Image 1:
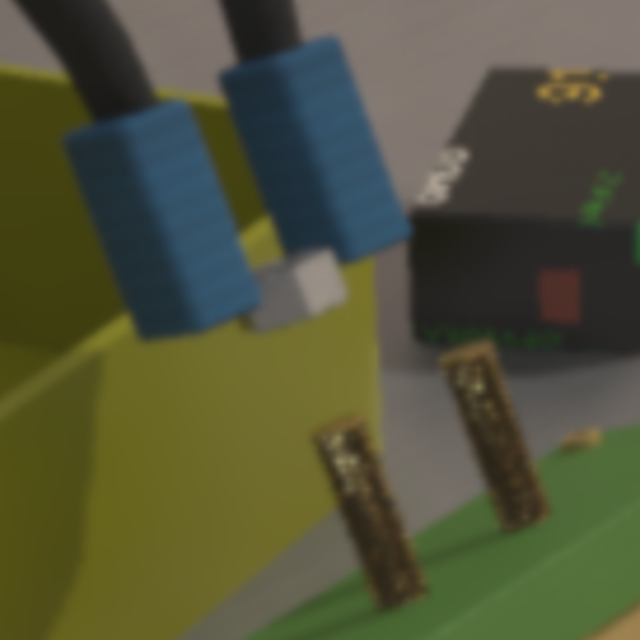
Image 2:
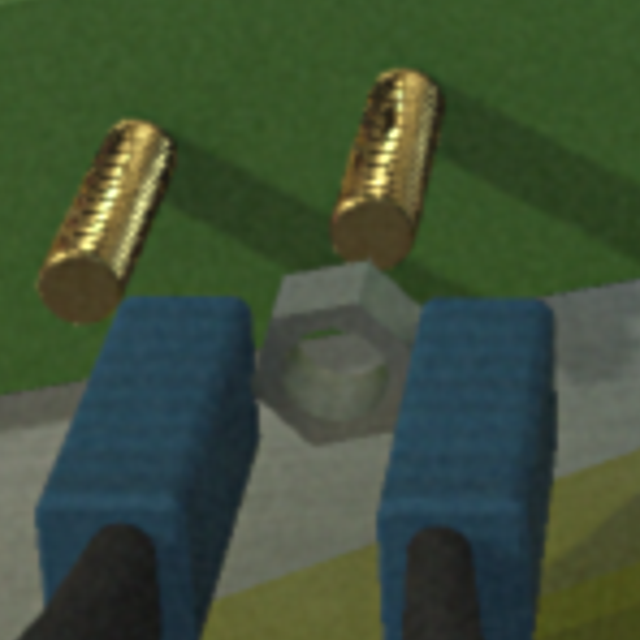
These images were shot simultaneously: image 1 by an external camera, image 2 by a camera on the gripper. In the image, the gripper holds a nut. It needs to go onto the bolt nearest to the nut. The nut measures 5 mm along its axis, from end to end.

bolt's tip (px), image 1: (336, 423)
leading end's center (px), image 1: (295, 316)
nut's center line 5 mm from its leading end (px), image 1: (277, 268)
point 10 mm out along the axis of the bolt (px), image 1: (300, 328)
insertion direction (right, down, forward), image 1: [0.32, 0.92, 0.23]
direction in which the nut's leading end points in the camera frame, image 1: [0.32, 0.92, 0.23]
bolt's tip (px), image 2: (372, 235)
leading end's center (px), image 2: (347, 329)
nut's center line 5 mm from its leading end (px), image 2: (335, 374)
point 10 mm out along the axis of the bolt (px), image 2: (350, 316)
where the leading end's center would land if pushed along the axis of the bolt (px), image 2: (371, 237)
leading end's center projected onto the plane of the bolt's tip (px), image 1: (335, 423)
